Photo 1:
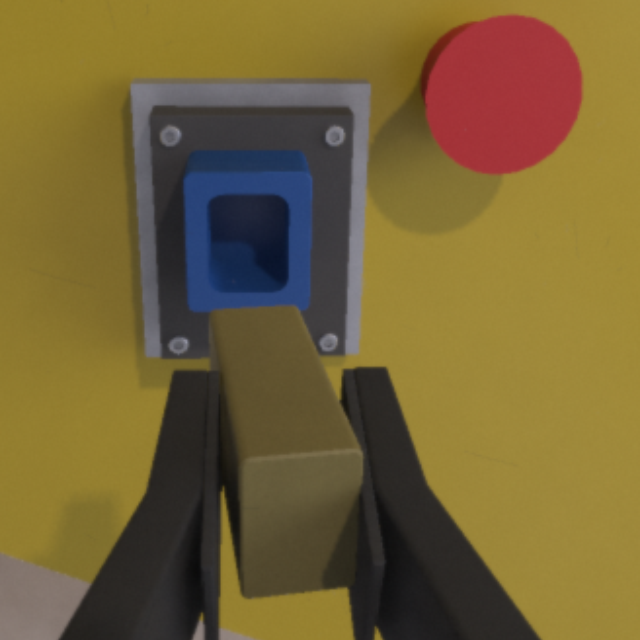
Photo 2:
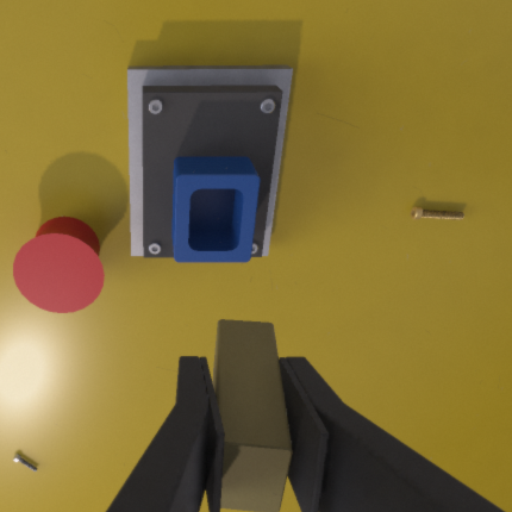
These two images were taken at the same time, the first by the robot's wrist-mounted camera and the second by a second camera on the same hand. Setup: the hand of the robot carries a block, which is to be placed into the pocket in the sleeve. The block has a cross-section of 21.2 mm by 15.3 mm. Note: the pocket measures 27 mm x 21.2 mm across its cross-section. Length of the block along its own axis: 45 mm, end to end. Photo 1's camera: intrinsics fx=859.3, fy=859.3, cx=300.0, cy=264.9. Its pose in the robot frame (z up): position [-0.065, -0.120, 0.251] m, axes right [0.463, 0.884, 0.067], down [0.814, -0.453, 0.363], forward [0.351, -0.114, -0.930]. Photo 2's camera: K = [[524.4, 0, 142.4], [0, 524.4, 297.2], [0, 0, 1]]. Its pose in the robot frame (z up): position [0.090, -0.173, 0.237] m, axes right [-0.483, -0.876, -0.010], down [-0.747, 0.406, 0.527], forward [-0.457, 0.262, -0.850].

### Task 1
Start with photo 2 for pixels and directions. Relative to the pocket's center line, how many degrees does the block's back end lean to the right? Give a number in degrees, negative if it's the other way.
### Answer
-6
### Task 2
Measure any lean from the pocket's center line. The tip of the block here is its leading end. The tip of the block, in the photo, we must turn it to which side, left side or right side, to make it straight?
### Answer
left
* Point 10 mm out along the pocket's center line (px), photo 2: x=218, y=231
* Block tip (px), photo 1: x=254, y=362
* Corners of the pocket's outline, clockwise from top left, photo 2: x=190, y=189, x=244, y=188, x=238, y=250, x=187, y=251
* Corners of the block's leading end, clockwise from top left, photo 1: x=208, y=308, x=298, y=303, x=296, y=412, x=210, y=419
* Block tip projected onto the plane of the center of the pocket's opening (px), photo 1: x=249, y=221
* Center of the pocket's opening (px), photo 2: x=215, y=220
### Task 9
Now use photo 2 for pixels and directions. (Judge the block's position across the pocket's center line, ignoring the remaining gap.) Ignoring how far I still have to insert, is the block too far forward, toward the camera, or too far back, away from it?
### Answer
It's too far back.
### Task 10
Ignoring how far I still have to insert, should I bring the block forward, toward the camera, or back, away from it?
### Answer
I should bring it forward.
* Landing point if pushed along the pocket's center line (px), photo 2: x=213, y=235
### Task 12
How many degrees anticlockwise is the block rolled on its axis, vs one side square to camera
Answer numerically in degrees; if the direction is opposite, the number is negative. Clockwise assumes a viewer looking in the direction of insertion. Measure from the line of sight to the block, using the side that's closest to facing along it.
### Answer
-8
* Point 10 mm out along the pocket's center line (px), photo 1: x=248, y=258
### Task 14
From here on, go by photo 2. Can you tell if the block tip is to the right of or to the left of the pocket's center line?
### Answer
Left
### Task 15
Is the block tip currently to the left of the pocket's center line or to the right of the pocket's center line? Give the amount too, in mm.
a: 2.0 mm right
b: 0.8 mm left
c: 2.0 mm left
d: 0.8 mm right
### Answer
c
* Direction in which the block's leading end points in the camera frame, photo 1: [-0.18, -0.35, 0.92]
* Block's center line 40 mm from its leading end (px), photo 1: x=294, y=502
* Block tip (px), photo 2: x=242, y=350
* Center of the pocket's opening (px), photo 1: x=248, y=244
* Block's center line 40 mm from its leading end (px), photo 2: x=248, y=461
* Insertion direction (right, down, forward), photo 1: [-0.07, -0.36, 0.93]
